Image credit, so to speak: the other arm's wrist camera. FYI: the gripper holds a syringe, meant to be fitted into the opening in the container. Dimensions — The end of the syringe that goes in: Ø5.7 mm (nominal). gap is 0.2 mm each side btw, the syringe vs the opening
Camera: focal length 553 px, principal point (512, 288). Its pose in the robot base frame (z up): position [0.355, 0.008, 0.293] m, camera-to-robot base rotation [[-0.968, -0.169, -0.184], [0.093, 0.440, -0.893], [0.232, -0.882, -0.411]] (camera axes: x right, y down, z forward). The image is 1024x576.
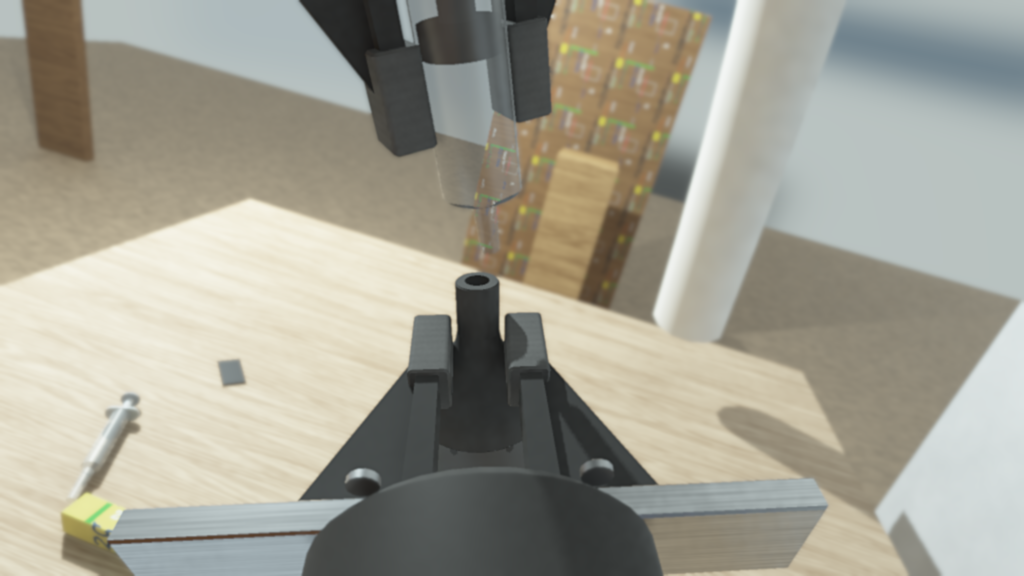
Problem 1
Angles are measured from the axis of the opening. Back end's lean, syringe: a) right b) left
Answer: b
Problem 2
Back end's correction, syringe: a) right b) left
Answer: a
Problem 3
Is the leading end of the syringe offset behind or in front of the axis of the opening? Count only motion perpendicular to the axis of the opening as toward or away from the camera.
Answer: Behind
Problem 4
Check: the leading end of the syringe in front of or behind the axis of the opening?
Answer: Behind
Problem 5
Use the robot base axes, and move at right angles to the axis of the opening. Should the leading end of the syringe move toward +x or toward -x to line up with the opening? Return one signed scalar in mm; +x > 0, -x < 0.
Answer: 3
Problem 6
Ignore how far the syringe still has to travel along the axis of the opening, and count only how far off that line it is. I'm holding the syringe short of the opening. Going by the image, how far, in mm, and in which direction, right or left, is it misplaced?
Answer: 3 mm, right
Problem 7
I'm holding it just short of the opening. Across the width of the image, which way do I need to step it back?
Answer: To the left.
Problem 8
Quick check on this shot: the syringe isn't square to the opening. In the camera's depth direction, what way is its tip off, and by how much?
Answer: Away from the camera, 9°
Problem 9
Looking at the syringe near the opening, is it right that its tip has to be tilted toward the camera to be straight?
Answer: Yes
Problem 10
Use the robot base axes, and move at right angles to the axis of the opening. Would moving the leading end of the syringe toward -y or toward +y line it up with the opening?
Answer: +y
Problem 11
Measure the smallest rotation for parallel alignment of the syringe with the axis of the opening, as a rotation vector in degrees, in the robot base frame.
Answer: [9, -7, -2]
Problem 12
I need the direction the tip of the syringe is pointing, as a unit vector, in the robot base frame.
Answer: [-0.34, -0.15, -0.93]
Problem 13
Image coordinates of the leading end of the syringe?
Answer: (490, 249)
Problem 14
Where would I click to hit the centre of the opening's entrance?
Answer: (477, 280)
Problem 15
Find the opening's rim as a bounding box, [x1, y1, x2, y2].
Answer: [464, 275, 489, 285]
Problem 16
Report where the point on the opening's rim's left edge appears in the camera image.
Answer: (464, 280)
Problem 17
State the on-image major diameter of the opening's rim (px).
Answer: 25 px
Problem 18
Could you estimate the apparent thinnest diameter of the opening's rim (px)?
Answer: 11 px
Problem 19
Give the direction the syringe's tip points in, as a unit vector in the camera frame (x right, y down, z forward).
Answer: [0.10, 0.81, 0.58]
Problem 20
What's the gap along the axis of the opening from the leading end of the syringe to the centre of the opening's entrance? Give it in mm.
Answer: 7 mm
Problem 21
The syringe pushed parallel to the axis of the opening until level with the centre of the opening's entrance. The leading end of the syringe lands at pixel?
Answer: (490, 275)
